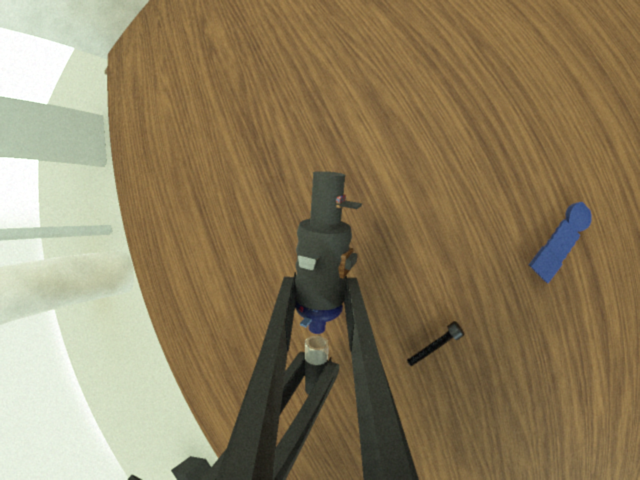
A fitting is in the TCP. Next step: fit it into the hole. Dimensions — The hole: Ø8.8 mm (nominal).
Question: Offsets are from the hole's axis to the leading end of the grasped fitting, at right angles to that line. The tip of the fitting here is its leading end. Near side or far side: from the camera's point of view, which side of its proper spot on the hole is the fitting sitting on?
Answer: Near side

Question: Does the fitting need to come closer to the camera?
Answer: No.

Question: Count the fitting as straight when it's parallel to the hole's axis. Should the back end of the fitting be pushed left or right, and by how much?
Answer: Left, 2°
